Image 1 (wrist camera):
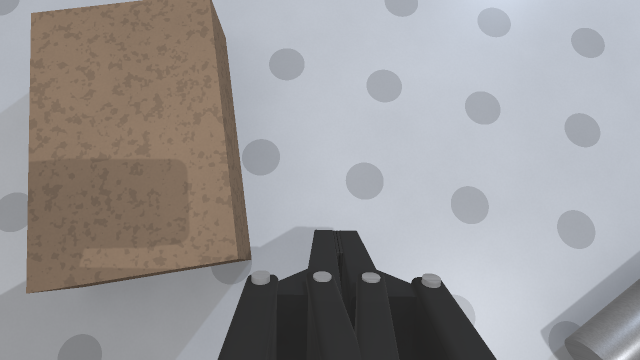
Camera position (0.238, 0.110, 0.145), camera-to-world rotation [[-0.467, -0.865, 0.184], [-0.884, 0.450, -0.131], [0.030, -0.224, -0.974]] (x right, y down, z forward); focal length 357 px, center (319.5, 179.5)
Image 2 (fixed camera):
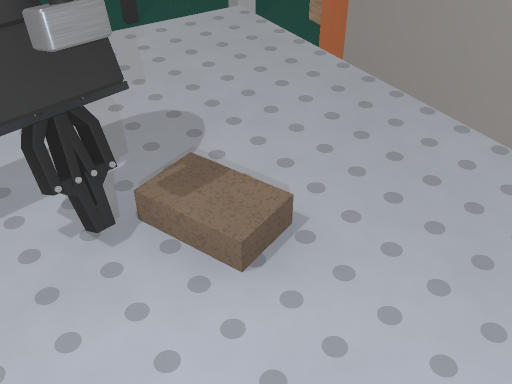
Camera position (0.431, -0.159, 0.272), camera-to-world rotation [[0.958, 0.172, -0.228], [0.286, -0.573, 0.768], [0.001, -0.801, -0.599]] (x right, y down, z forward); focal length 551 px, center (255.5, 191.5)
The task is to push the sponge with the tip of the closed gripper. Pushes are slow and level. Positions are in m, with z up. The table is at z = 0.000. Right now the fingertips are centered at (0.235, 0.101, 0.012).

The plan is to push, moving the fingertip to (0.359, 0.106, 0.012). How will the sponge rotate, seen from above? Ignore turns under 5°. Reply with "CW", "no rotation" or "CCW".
CCW

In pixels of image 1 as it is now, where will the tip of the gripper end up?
(186, 0)

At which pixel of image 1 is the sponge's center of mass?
(145, 140)

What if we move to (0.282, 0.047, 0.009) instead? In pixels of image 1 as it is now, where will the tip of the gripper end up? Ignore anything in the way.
(396, 92)
